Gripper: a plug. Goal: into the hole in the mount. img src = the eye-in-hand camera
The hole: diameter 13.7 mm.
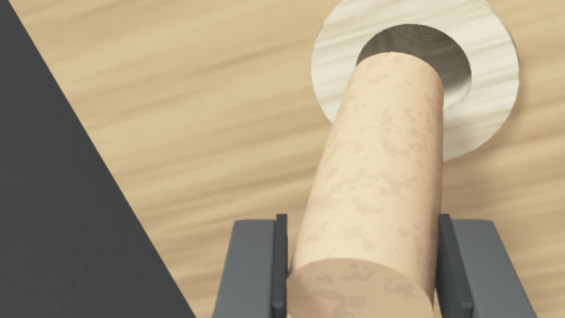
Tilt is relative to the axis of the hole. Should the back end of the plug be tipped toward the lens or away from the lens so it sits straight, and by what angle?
Toward the lens, 11°
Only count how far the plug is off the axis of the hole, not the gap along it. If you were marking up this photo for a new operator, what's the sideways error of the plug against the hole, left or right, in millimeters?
Left, 1.6 mm
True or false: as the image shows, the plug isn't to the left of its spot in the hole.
False
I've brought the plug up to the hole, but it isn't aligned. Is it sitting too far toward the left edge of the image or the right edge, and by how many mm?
The left edge, 1.6 mm
